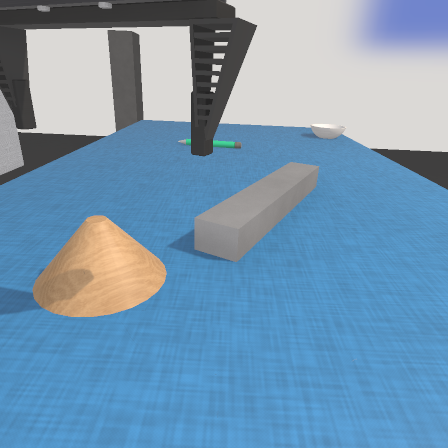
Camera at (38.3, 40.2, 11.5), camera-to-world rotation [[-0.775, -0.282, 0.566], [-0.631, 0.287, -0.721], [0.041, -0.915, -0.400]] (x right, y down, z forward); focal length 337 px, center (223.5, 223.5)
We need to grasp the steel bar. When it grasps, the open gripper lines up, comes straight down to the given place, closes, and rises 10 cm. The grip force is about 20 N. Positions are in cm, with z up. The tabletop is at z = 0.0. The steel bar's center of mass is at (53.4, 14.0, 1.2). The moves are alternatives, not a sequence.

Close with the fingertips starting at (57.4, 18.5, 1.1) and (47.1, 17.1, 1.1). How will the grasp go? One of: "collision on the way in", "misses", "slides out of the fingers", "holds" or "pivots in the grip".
pivots in the grip

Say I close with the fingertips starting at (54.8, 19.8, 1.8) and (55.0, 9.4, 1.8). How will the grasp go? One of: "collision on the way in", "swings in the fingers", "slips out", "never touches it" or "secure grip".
collision on the way in

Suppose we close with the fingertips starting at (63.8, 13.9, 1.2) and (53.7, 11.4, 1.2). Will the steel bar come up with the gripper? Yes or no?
No

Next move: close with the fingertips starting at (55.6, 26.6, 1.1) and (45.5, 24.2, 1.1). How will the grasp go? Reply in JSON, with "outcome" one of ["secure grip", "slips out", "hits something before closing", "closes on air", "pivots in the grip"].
{"outcome": "closes on air"}

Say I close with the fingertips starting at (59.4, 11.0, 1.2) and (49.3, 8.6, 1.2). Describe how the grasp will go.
It swings in the fingers, since they grip too far from its center of mass.

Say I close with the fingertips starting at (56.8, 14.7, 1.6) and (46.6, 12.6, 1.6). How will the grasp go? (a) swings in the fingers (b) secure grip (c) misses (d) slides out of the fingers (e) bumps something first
b

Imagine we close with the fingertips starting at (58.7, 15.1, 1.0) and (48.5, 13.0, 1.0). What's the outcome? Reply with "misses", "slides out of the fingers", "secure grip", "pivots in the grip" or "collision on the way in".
secure grip

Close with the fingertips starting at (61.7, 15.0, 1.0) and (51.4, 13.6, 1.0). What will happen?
It's held firmly, and lifts cleanly.
